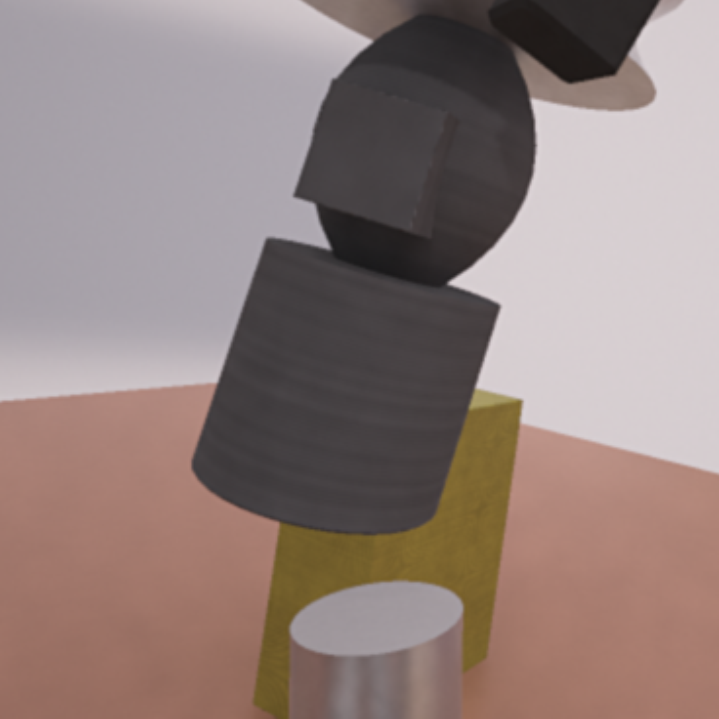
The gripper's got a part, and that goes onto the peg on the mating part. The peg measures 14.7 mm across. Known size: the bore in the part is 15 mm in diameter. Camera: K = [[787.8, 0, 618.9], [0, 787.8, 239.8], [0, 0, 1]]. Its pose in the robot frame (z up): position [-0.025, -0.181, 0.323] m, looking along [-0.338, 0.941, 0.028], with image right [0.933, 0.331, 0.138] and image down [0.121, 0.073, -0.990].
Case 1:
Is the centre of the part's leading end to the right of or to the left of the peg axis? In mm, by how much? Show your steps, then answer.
Leading end at (319, 485), peg at (379, 614)
Gap along the axis ≈ 12.3 mm
Pushed straight on, it lands at (317, 630)
Its miss has a component of 61.9 px to the left
Scale that way ≈ 12.2 px/mm
Offset = 61.9 / 12.2 = 5.1 mm
Answer: Left, 5.1 mm
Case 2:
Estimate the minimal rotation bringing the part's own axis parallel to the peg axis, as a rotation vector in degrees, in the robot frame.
[7, -15, 0]
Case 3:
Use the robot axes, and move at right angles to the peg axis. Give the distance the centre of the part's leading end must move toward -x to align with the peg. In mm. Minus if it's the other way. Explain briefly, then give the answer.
Move to the right ≈ 5.1 mm, along [0.78, 0.62, 0.13]
Move further from the camera ≈ 1.4 mm, along [-0.62, 0.79, -0.04]
x: 5.1 × 0.78 + 1.4 × -0.62 = 3.1 mm
Answer: -3.1
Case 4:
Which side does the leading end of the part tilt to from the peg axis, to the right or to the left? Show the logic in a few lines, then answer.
Leading end at (319, 485)
30 mm back along its center line: (426, 154)
If it were straight, that would be at (323, 137)
The difference has a component of 102.7 px to the right
At about 11.95 px/mm, that's 102.7 / 11.95 = 8.6 mm
Its tail end leans asin(8.6 / 30) = 17° that way, so its leading end points to the left
Answer: Left
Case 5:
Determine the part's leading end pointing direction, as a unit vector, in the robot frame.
[-0.14, -0.08, -0.99]
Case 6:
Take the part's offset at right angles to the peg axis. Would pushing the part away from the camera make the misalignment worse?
No
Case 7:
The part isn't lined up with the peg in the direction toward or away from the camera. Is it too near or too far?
Too near
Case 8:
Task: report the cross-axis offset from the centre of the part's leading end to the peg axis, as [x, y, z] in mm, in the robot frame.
[3.1, 4.2, 0.6]
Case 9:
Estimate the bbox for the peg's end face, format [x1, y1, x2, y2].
[290, 581, 462, 655]
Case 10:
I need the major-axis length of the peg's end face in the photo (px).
173 px
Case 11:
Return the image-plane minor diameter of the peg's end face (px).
70 px
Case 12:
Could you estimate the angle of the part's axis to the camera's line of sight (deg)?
72 degrees
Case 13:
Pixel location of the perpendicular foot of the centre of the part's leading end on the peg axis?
(380, 476)
